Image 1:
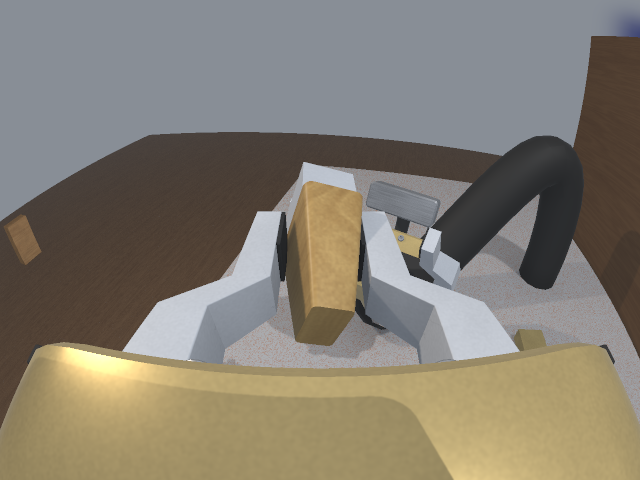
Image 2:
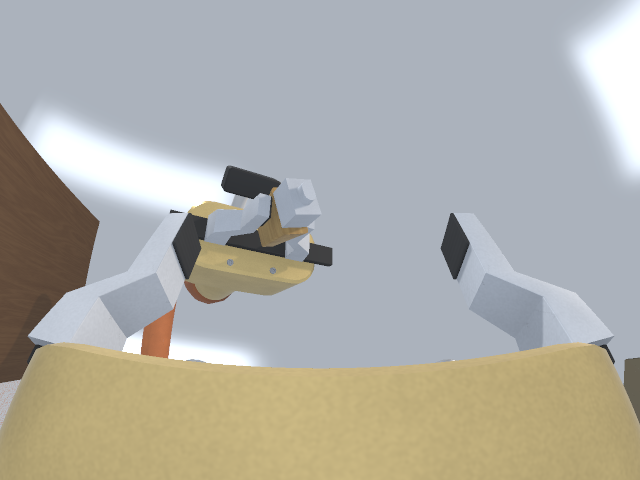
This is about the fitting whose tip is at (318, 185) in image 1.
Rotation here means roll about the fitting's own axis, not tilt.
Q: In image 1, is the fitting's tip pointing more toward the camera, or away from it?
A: away
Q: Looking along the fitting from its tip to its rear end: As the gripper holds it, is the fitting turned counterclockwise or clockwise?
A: counterclockwise
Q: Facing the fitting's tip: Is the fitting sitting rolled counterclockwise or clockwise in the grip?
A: counterclockwise
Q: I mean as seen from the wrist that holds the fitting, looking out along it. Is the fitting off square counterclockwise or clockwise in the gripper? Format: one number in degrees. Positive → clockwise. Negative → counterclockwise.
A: 17
